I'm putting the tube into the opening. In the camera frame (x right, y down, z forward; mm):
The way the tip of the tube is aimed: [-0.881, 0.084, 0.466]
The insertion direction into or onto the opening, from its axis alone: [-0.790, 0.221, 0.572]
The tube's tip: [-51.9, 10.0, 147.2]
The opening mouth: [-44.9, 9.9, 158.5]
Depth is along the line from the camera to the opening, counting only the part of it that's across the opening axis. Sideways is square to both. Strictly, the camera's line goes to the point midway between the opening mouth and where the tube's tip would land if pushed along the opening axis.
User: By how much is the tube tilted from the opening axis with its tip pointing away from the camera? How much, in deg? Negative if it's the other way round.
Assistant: -6

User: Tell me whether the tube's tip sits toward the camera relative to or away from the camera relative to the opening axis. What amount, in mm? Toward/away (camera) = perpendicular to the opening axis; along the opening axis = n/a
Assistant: Toward, 13 mm

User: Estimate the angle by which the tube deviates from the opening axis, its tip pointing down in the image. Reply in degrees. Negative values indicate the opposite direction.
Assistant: -9
